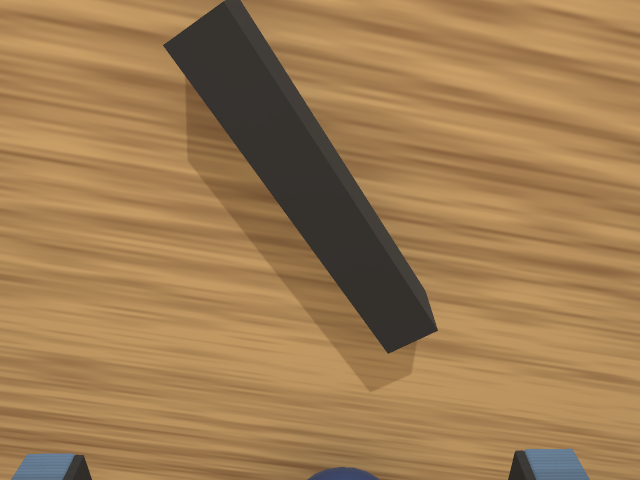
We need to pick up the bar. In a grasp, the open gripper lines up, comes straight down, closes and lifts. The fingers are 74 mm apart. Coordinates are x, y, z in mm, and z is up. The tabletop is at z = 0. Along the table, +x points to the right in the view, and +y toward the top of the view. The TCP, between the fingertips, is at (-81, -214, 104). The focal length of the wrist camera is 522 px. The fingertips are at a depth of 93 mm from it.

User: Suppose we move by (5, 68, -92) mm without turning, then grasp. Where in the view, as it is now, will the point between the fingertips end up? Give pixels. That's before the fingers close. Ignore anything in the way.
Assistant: (323, 13)

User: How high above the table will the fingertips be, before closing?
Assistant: 11 mm

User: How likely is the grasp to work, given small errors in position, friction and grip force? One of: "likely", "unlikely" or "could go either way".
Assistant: unlikely
